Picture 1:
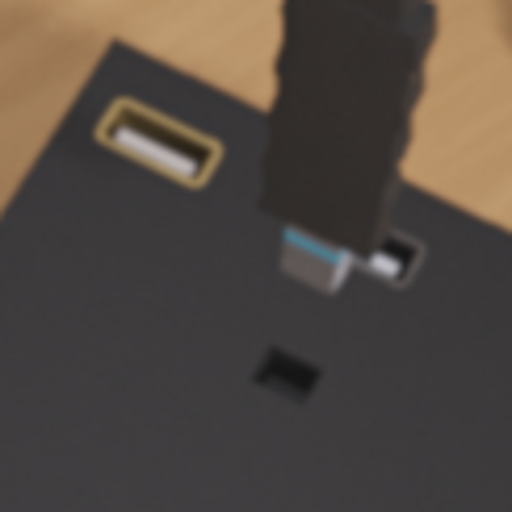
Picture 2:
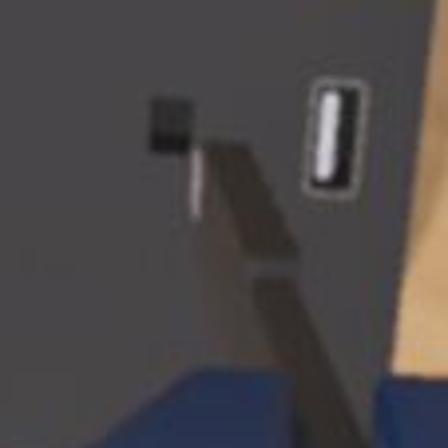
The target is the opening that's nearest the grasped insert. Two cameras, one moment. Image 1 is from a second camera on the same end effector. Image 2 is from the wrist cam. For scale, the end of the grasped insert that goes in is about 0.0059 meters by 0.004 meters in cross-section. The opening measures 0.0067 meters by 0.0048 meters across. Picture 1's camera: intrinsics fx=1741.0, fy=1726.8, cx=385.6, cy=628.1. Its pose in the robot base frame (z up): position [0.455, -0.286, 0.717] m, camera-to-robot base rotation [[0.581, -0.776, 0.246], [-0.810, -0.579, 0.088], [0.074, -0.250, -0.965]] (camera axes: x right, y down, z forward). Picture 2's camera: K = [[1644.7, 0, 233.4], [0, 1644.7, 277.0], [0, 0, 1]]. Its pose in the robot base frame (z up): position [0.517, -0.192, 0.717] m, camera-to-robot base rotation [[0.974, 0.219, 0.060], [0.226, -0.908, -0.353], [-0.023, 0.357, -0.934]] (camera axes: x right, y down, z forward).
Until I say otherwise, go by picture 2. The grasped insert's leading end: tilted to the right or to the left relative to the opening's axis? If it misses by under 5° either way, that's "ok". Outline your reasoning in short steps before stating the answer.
Leading end at [212, 176]
50 mm back along its center line: [289, 379]
If it were straight, that would be at [188, 376]
The difference has a component of 100.0 px to the right
At about 13.32 px/mm, that's 100.0 / 13.32 = 7.5 mm
Its back end leans asin(7.5 / 50) = 9° that way, so its leading end points to the left
So: left

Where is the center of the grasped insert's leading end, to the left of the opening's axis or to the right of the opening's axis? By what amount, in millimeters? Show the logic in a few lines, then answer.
Leading end at [212, 176], opening at [171, 126]
Gap along the axis ≈ 17.0 mm
Pushed straight in, it lands at [217, 131]
Its miss has a component of 46.4 px to the right
Scale that way ≈ 8.87 px/mm
Offset = 46.4 / 8.87 = 5.2 mm
So: right, 5.2 mm

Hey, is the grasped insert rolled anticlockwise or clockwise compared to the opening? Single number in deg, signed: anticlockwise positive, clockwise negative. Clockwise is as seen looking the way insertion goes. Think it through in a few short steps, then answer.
Across its leading end, its midline runs from [193, 175] to [231, 176]
Matched to the opening, that would run from [193, 175] to [231, 176]
So it's rolled about 0°
So: 0

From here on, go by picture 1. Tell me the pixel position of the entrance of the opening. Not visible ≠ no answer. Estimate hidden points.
[286, 375]

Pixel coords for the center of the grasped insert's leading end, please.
[314, 269]

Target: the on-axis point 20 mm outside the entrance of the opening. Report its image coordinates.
[290, 297]

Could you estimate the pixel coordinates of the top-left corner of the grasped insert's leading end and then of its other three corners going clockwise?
[297, 243], [348, 267], [331, 296], [280, 271]

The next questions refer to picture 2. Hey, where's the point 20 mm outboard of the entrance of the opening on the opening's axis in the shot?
[159, 179]

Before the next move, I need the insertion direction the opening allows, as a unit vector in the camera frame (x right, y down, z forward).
[0.02, -0.36, 0.93]

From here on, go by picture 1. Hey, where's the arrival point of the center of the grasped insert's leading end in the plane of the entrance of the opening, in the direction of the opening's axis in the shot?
[309, 337]
